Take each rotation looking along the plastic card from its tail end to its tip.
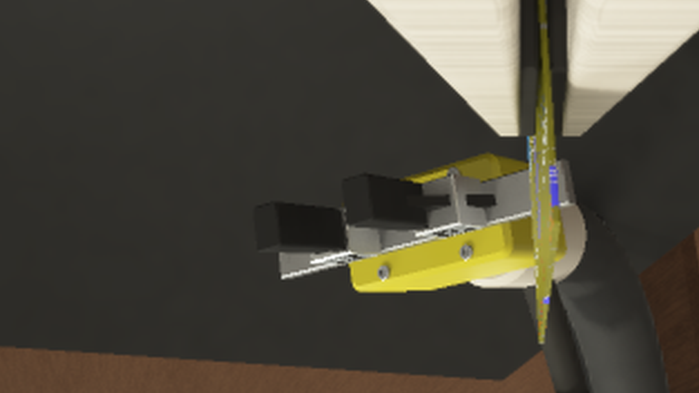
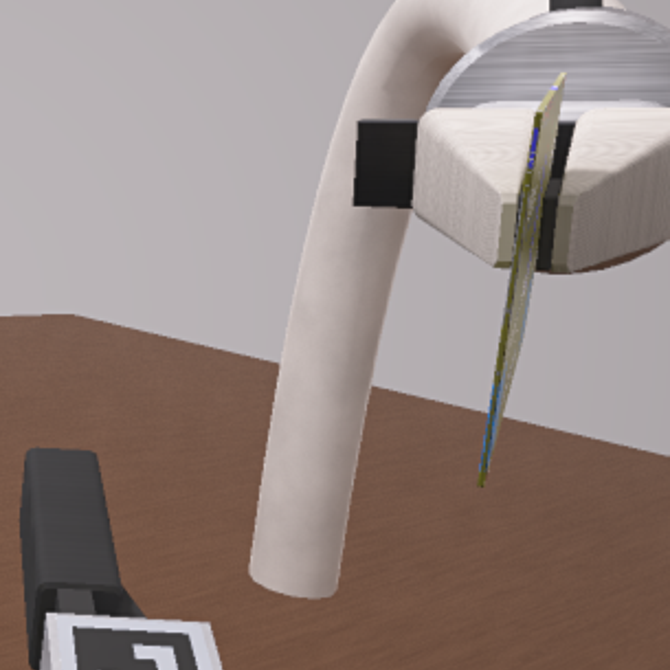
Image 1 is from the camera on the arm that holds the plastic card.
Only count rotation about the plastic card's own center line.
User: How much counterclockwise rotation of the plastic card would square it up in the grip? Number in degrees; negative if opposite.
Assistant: -3

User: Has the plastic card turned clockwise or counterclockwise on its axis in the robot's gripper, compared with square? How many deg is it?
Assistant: 3 deg counterclockwise
